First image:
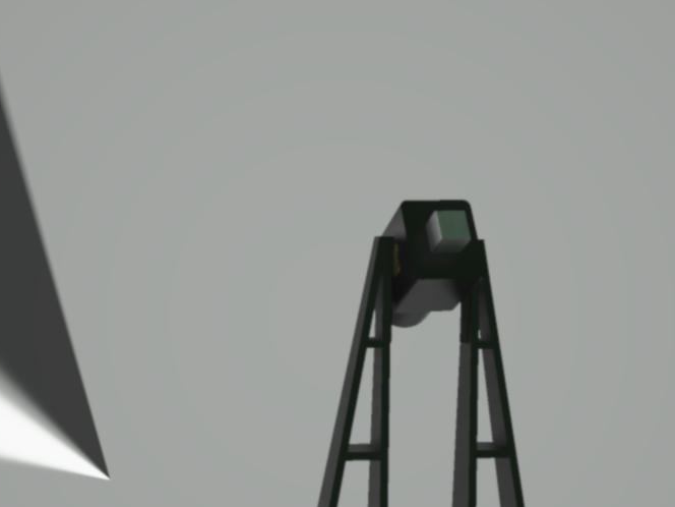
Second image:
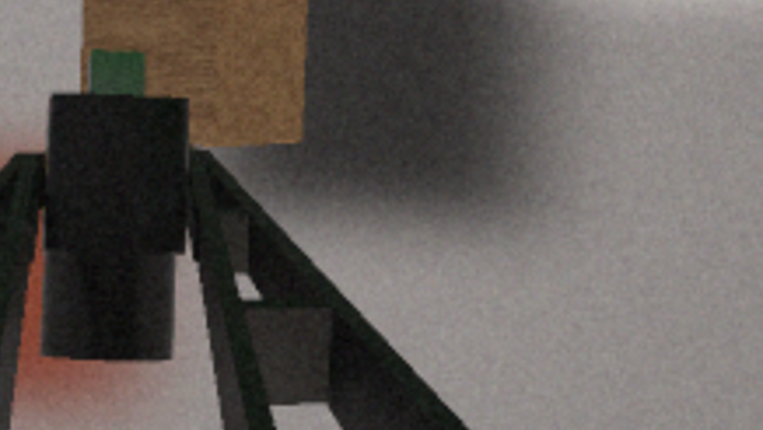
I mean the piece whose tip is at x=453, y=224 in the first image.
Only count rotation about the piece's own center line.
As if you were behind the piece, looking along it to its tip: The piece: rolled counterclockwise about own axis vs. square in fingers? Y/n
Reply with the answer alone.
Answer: no
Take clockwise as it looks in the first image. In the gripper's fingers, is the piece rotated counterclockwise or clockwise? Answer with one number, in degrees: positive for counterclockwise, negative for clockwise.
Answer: 5
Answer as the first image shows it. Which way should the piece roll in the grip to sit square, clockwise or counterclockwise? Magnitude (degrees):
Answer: clockwise, 5 degrees
